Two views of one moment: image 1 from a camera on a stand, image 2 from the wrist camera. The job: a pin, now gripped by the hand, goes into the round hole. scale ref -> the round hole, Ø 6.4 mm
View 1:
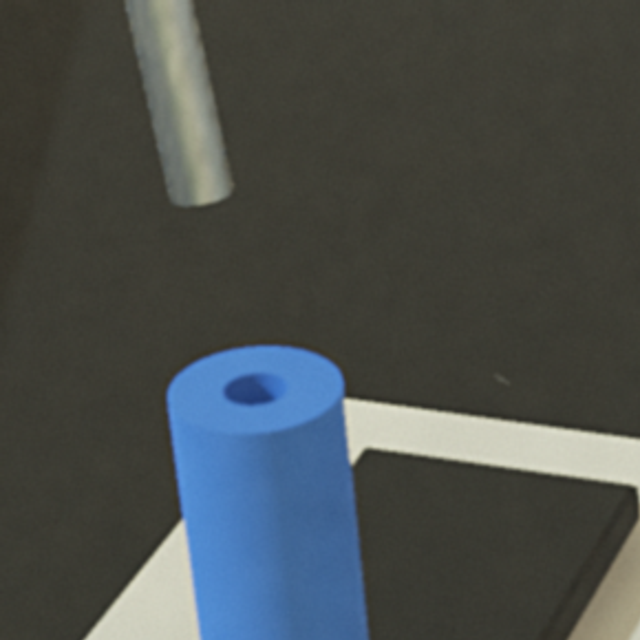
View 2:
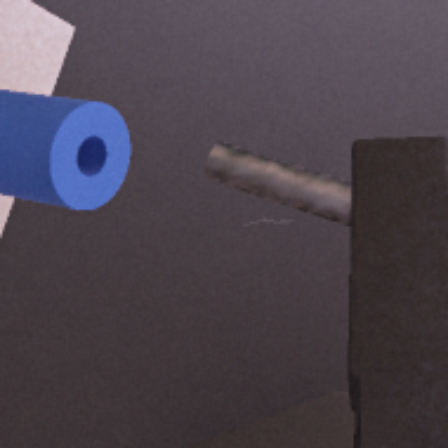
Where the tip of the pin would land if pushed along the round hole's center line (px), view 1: [226, 399]
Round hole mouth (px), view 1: [255, 389]
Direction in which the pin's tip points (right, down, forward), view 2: [-0.90, -0.25, 0.35]
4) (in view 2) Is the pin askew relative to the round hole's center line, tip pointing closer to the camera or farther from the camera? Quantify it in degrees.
8° closer
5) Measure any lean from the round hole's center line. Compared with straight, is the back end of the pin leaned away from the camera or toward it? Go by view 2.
Away from the camera
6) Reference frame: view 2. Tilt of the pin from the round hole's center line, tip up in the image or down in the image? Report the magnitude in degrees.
8° up
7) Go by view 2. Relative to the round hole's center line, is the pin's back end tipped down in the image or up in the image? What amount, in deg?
8° down
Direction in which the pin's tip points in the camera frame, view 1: [0.12, 0.90, 0.41]
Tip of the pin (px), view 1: [202, 195]
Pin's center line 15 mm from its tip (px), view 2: [304, 189]
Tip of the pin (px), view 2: [217, 161]
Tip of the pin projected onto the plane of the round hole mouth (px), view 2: [105, 144]
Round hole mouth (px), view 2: [92, 156]
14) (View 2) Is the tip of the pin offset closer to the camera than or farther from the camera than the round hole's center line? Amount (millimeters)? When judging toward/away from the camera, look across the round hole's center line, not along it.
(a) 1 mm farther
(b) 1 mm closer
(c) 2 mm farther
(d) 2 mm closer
c
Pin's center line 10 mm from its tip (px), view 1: [179, 92]
